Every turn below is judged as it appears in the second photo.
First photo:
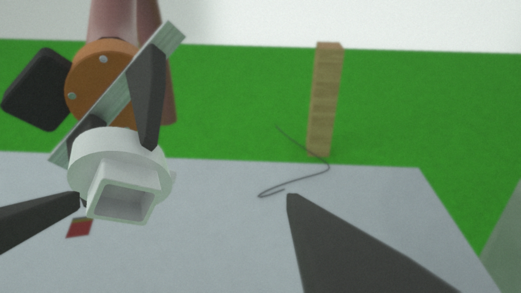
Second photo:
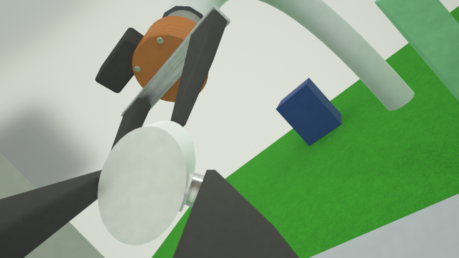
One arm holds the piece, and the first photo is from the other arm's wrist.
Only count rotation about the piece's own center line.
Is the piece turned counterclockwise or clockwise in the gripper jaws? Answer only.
Clockwise
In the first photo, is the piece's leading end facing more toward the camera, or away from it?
Toward
